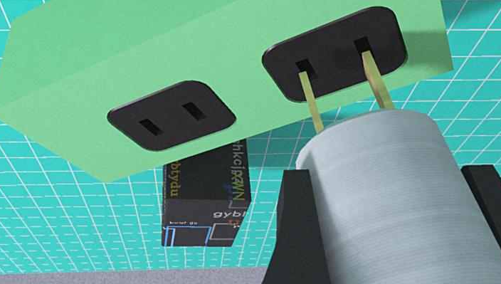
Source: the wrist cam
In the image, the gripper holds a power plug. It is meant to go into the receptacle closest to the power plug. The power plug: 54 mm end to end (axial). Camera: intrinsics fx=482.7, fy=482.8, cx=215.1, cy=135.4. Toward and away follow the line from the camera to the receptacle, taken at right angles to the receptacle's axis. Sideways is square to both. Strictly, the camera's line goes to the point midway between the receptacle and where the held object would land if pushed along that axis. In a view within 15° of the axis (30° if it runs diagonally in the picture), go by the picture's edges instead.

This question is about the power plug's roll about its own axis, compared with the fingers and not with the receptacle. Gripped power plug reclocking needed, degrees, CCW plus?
-20°
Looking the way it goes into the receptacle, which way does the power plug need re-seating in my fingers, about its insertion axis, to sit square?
Clockwise
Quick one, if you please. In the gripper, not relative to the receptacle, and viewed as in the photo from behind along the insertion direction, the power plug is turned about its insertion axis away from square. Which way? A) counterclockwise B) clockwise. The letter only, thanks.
A
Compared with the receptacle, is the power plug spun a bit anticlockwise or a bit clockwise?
clockwise
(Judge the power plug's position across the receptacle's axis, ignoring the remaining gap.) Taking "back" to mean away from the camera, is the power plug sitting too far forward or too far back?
too far forward
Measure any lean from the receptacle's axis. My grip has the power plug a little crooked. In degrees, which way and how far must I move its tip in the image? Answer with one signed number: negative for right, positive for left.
-5°
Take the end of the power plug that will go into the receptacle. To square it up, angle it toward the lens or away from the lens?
Toward the lens
